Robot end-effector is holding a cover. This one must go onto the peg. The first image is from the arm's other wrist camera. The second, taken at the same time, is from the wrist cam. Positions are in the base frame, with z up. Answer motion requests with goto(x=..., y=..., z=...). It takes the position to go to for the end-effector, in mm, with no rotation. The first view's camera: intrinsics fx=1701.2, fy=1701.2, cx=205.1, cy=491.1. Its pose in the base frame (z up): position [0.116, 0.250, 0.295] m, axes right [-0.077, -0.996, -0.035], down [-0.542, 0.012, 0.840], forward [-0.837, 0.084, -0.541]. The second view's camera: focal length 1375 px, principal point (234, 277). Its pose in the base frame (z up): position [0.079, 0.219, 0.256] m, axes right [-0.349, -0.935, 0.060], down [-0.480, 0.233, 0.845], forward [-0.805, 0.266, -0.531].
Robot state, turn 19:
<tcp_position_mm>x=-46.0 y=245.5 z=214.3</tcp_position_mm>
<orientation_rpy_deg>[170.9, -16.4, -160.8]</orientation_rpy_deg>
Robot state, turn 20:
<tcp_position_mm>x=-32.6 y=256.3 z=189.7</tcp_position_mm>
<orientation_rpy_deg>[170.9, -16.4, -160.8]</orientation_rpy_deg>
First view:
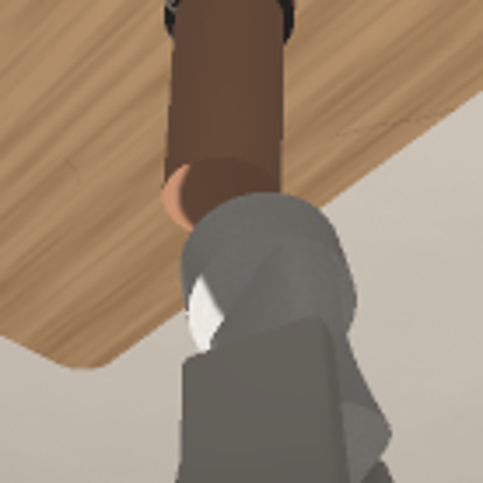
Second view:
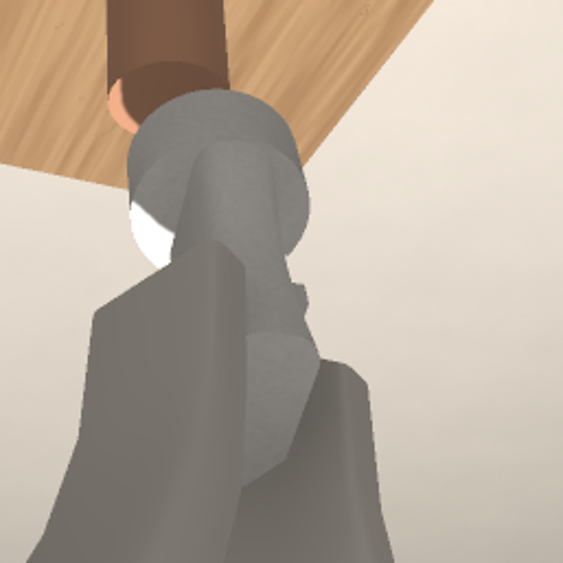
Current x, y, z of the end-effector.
x=-32.6 y=256.3 z=189.7
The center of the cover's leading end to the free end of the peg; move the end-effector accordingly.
goto(x=-32.6, y=261.3, z=178.9)
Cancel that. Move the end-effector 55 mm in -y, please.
goto(x=-32.6, y=201.3, z=189.7)
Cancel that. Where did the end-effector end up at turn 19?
x=-46.0 y=245.5 z=214.3
